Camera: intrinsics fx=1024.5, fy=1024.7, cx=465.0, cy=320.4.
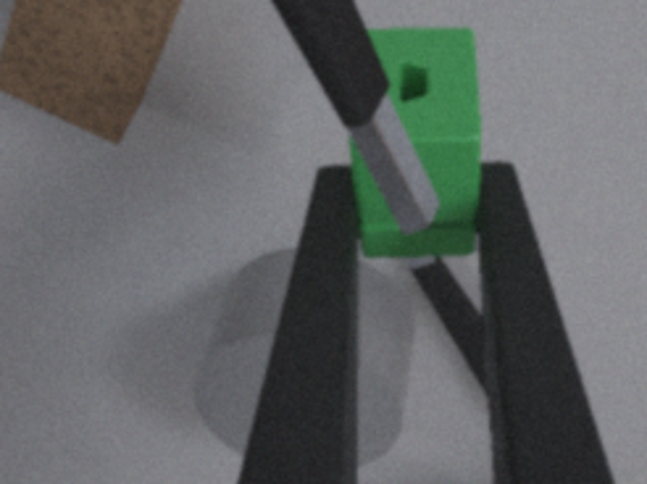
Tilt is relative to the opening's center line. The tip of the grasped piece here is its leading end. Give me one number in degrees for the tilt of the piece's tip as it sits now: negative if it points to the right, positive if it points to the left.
-20°

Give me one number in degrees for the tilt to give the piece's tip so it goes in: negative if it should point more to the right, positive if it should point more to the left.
+20°

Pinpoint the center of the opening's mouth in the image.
(413, 80)

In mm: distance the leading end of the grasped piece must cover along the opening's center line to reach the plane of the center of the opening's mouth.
2.8 mm

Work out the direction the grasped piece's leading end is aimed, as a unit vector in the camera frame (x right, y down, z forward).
[0.34, 0.65, 0.68]

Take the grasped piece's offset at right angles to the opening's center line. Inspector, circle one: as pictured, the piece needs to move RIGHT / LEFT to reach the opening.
Left

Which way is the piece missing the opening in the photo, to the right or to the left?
It's missing it to the right.

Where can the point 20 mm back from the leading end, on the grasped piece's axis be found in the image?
(339, 49)

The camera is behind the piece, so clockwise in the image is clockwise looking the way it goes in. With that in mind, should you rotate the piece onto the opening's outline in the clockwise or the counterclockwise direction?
Rotate it in the counterclockwise direction.

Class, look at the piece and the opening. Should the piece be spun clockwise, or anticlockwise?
anticlockwise

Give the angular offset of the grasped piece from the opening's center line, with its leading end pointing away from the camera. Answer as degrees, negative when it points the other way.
-14

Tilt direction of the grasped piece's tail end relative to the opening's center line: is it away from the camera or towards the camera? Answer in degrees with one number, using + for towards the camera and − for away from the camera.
-14

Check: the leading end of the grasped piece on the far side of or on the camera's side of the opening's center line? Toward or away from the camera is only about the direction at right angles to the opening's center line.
camera's side

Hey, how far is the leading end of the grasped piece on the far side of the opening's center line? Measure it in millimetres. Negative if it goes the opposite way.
-21.2

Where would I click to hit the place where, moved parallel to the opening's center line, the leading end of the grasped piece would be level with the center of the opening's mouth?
(423, 232)

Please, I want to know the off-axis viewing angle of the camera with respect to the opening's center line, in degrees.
44°

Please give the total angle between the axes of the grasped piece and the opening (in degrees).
24°
